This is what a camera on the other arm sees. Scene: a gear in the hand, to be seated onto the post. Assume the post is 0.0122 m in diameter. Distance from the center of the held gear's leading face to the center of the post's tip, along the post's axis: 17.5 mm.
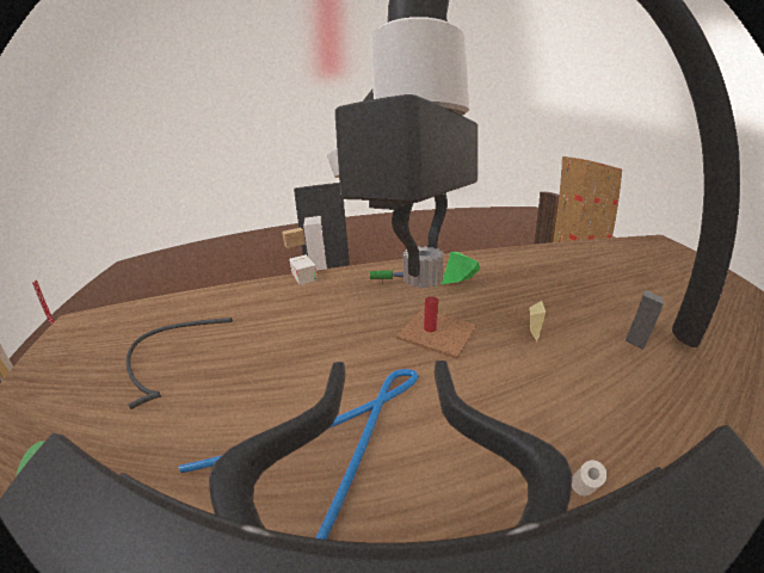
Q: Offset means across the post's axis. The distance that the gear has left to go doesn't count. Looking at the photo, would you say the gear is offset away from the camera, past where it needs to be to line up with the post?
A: Yes
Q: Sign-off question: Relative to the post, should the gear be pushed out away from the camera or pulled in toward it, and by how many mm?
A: In toward the camera, 4.1 mm
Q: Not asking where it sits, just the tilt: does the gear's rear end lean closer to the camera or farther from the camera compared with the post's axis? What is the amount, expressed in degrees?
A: 0°
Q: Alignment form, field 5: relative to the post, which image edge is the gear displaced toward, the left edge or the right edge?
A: Left edge
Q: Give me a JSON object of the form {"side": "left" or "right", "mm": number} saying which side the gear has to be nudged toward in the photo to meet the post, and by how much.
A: {"side": "right", "mm": 8.0}
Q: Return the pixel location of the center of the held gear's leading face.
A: [423, 279]
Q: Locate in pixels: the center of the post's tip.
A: [431, 300]
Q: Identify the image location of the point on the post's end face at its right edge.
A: [438, 300]
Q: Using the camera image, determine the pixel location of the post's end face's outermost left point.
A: [424, 299]
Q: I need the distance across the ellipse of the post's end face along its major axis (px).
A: 14 px
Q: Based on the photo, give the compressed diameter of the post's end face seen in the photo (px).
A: 7 px
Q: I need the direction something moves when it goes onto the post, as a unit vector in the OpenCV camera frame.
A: [0.05, 0.89, 0.46]
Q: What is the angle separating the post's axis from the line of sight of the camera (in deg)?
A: 60°
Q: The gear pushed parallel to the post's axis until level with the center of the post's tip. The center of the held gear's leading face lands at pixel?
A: [422, 297]
